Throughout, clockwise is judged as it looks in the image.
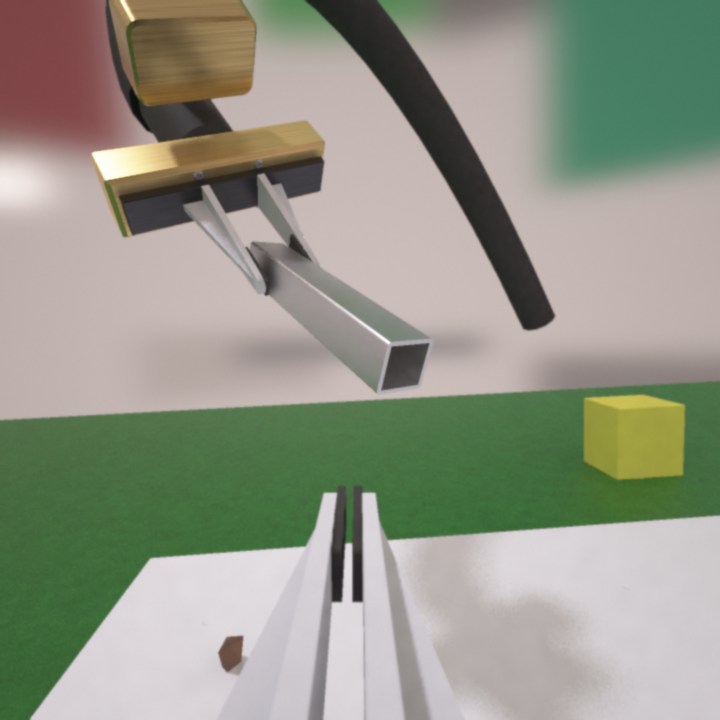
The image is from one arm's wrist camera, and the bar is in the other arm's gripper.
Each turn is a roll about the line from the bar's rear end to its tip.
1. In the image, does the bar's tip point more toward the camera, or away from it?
Toward
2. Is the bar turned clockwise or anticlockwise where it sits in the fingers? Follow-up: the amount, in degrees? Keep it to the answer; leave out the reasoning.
Clockwise, 18 degrees
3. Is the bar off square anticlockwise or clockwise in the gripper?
Clockwise
